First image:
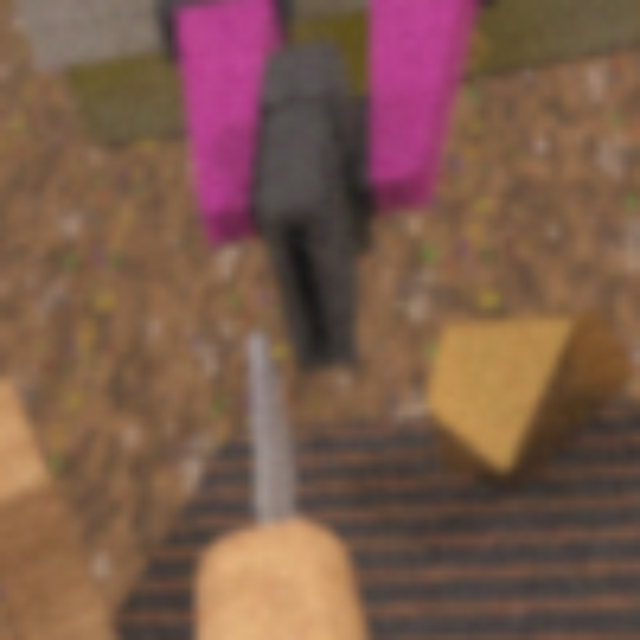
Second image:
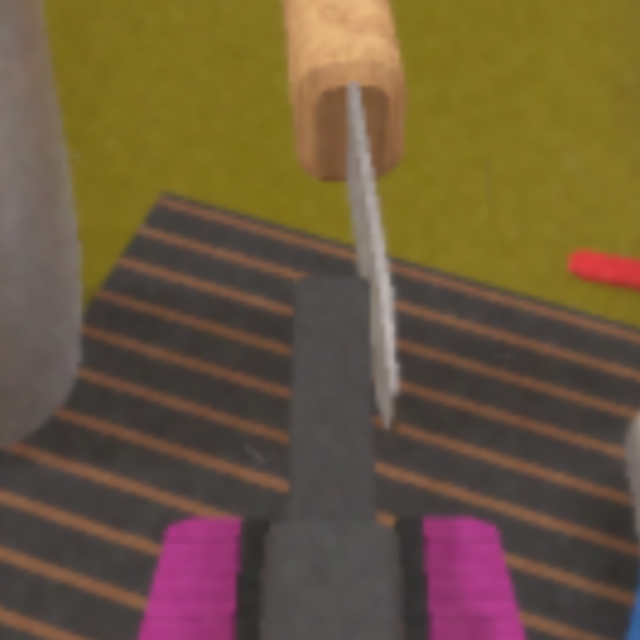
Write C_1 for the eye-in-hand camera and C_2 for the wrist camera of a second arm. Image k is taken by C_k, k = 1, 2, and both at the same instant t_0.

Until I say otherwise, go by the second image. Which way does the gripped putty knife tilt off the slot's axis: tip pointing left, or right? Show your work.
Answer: Tip at (394, 414)
50 mm back along its center line: (345, 87)
If it were straight, that would be at (379, 87)
The difference has a component of 33.2 px left
At about 8.57 px/mm, that's 33.2 / 8.57 = 3.9 mm
Its rear end leans asin(3.9 / 50) = 4° that way, so its tip points right
Final answer: Right

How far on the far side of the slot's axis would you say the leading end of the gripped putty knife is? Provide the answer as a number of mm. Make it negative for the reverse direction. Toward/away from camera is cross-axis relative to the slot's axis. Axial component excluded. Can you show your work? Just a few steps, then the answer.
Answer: The second image: tip at (394, 414), slot at (332, 360)
The first image: tip at (268, 356), slot at (308, 291)
Let g be the gap along the axis, d the offset away from the second image's camera, and s the offset to the right in the second image
s ≈ 5.3 mm
In the second image it looks -4.5 mm out along the axis: 0.69 g - 0.72 d + 0.02 s = -4.5
In the first image it looks 6.8 mm out along the axis: 0.48 g + 0.85 d + 0.21 s = 6.8
Solving: g = 0.2 mm, d = 6.6 mm
Final answer: 6.6

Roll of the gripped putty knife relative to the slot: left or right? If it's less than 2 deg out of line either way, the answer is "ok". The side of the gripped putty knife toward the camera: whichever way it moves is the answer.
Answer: ok

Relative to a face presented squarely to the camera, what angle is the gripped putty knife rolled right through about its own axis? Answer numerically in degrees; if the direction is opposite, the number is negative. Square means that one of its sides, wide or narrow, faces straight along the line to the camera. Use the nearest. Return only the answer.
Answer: 7

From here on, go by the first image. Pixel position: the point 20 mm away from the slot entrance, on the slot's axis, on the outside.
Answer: (301, 395)

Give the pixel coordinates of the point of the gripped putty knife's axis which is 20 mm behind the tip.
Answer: (275, 461)

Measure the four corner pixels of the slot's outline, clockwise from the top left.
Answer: (279, 226), (304, 222), (336, 353), (312, 357)

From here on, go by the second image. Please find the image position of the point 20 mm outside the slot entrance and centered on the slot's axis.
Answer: (332, 211)

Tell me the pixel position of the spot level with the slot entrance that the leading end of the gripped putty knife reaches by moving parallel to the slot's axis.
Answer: (394, 416)

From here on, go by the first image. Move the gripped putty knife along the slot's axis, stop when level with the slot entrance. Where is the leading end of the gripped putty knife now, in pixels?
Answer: (268, 355)
